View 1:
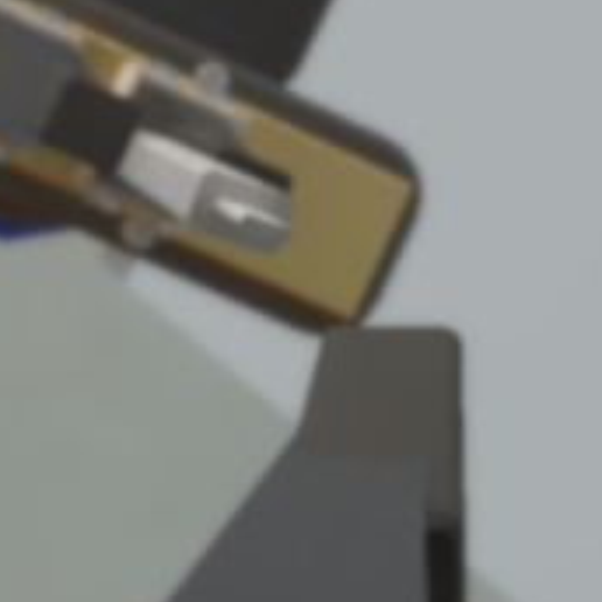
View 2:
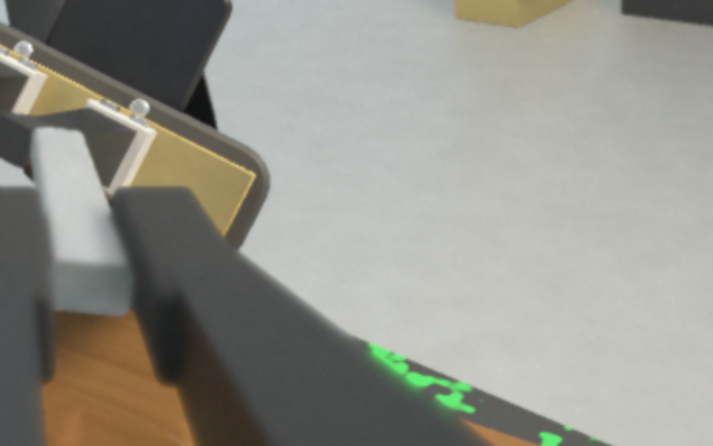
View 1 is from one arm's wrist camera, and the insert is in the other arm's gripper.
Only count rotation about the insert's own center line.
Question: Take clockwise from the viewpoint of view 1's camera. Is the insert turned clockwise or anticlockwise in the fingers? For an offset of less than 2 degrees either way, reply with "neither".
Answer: Anticlockwise
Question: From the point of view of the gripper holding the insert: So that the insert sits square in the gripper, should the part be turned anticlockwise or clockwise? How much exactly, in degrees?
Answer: Anticlockwise, 5 degrees
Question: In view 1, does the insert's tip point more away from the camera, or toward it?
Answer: Toward
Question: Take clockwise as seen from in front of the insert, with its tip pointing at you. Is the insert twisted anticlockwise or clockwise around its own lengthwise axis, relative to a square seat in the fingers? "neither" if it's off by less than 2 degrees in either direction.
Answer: Anticlockwise
